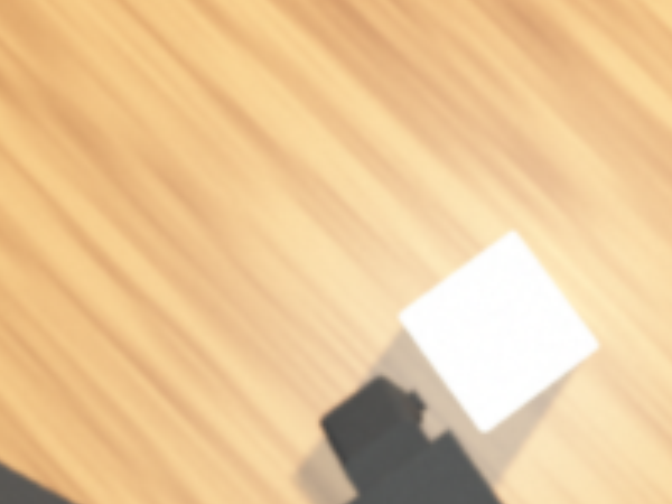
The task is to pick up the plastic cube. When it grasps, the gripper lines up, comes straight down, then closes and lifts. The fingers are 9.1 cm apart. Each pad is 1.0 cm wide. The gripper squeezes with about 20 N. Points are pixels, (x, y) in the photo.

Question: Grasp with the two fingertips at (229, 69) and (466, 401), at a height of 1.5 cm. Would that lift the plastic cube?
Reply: No
